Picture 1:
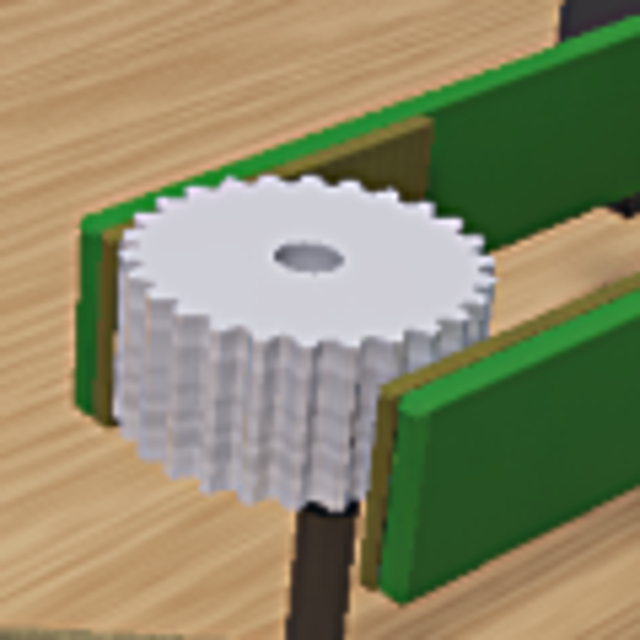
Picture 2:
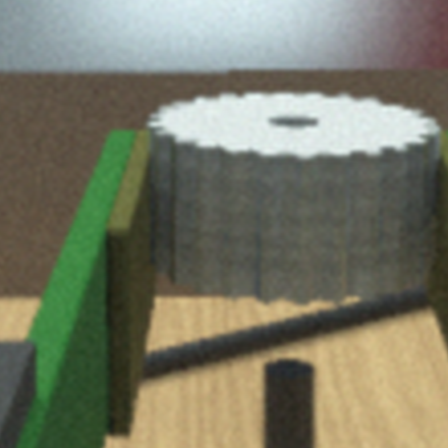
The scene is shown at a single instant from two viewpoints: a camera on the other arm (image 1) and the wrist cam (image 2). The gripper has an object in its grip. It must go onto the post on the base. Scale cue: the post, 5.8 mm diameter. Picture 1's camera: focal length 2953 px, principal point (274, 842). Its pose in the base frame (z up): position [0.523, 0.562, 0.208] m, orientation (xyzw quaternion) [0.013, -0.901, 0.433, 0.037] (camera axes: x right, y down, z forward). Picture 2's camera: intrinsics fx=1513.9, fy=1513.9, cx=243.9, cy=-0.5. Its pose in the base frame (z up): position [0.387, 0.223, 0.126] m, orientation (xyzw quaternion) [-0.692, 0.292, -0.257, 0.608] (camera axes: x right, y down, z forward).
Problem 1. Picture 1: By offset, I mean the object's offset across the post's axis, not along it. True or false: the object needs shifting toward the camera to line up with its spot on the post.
False
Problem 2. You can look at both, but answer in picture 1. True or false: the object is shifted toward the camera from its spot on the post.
True
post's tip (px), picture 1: (329, 501)
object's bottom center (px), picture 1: (295, 416)
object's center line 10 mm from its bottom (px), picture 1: (303, 315)
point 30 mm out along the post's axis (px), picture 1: (360, 205)
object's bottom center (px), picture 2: (290, 257)
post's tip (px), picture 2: (288, 368)
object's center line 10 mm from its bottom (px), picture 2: (292, 170)
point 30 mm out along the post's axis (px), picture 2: (290, 99)
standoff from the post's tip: 0.0108 m
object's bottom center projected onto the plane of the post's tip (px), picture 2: (290, 350)
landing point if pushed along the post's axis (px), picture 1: (285, 519)
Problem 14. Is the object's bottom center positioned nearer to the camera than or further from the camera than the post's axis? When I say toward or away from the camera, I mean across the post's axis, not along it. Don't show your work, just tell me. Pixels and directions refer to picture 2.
further
